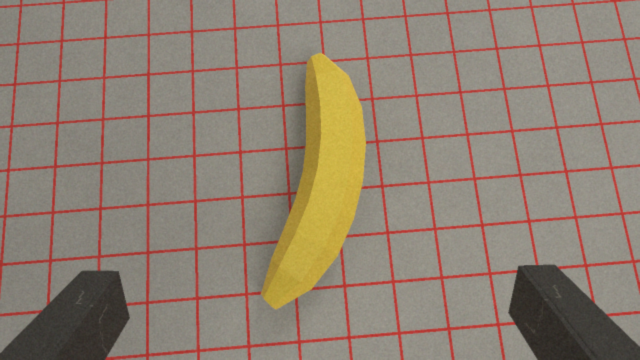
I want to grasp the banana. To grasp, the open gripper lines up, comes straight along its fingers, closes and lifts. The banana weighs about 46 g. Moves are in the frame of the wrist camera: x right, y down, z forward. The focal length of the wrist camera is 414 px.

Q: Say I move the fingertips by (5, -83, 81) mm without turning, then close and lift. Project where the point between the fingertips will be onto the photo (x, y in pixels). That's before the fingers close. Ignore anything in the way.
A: (330, 43)

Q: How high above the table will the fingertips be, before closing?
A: 41 mm

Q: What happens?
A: The fingers miss it, and close on air.

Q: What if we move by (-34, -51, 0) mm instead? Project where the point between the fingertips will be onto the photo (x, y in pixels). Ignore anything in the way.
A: (167, 63)

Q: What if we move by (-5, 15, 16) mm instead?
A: (298, 331)

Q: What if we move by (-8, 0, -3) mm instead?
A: (283, 296)
